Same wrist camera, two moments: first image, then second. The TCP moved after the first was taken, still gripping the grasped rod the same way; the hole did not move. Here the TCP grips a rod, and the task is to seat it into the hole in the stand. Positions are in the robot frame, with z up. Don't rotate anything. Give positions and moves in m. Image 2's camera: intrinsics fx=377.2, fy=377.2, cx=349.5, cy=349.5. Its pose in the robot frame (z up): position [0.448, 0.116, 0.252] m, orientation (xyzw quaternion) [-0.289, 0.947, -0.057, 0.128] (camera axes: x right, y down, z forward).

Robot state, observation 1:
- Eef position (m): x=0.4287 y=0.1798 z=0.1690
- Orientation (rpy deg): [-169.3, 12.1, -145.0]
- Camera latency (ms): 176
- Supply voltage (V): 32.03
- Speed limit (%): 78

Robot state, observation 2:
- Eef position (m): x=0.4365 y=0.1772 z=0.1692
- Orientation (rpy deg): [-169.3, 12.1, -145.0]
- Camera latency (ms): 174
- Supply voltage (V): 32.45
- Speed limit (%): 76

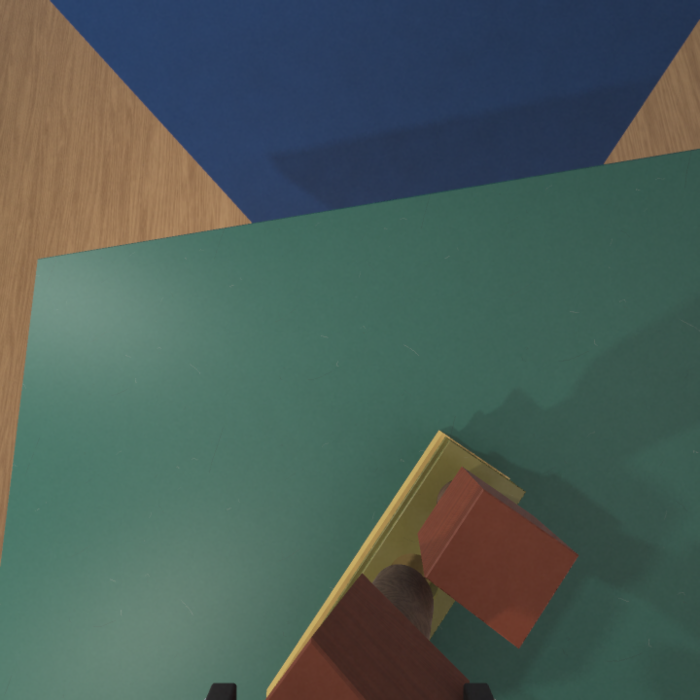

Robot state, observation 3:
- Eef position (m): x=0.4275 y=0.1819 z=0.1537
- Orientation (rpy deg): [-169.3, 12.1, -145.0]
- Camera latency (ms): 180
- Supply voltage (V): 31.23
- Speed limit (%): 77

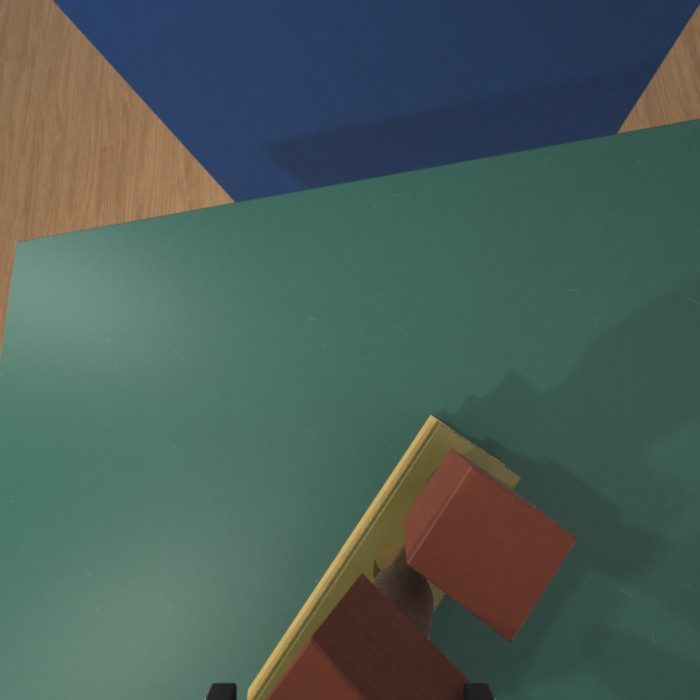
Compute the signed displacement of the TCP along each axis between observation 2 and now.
x=-0.0090 y=0.0047 z=-0.0155

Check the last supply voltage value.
31.23 V

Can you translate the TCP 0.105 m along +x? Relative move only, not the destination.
x=0.1050 y=0.0000 z=0.0000
